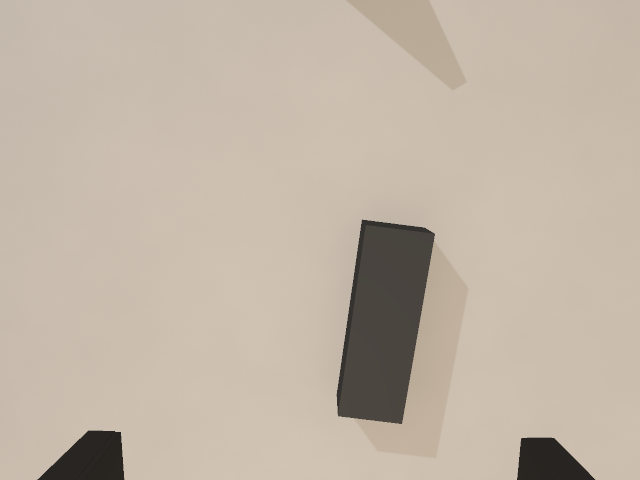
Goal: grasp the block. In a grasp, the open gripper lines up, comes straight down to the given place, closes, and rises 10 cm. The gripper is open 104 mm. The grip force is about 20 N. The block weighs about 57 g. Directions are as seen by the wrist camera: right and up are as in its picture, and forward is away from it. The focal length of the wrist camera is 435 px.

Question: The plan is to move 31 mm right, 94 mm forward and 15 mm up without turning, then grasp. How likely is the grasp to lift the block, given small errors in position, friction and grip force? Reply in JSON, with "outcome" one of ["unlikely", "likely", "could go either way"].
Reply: {"outcome": "could go either way"}
